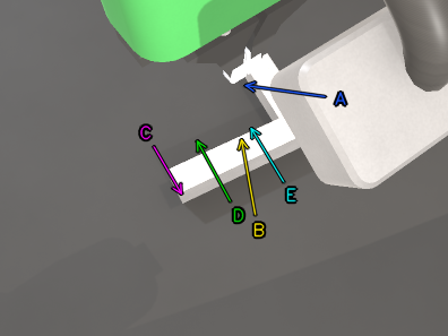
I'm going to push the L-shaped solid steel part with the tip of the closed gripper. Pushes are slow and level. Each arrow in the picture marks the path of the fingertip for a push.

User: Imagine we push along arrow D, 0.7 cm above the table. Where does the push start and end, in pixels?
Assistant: From (230, 201) to (197, 141)

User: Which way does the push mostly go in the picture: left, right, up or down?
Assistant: up

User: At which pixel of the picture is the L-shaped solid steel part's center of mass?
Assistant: (254, 132)

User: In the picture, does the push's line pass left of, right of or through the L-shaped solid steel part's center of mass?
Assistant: Left of it

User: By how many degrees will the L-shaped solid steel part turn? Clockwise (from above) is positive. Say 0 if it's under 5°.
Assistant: 34
